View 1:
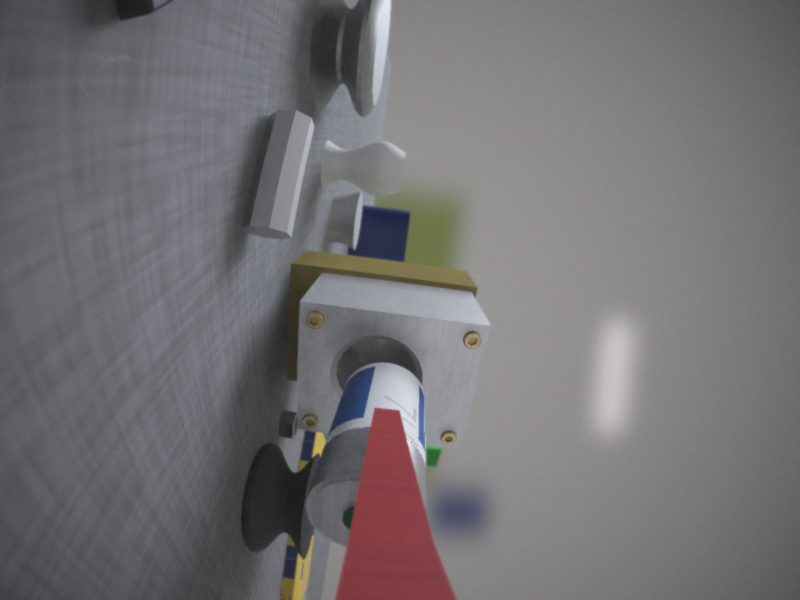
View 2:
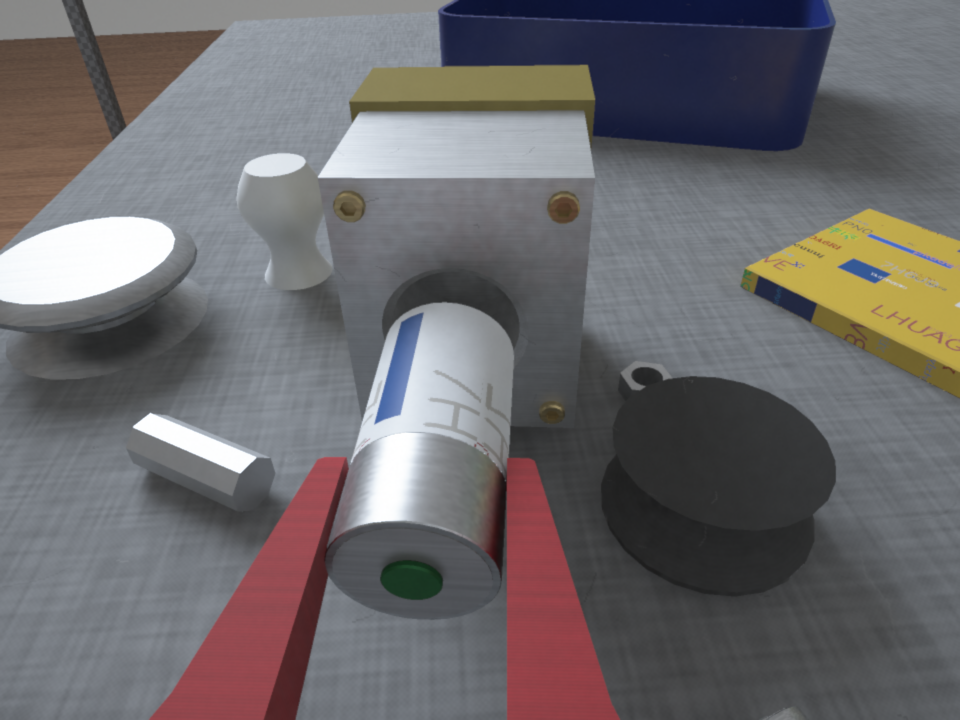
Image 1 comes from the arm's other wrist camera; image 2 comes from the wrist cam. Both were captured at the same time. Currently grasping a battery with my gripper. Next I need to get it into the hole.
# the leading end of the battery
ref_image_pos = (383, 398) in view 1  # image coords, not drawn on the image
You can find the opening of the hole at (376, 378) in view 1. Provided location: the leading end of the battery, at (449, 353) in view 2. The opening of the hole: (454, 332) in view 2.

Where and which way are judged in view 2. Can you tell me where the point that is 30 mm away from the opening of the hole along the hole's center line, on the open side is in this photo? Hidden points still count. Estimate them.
(438, 427)
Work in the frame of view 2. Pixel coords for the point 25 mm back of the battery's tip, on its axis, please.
(433, 446)
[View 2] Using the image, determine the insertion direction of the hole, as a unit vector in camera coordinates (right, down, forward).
[0.07, -0.61, 0.79]
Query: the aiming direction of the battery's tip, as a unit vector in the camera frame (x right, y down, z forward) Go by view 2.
[0.08, -0.65, 0.76]
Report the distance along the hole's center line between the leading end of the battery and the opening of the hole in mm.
12 mm
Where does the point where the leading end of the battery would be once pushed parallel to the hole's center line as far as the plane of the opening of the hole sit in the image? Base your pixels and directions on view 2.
(455, 320)
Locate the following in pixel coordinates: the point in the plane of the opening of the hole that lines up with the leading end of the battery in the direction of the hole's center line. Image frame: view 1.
(385, 379)
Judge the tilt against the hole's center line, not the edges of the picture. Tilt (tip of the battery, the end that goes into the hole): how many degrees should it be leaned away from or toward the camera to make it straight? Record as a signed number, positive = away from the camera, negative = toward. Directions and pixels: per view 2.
3°
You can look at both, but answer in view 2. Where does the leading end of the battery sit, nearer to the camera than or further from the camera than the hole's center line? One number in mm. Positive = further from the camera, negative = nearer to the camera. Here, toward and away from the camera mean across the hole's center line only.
-3
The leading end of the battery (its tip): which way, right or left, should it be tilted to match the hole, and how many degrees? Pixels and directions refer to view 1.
Left, 3°
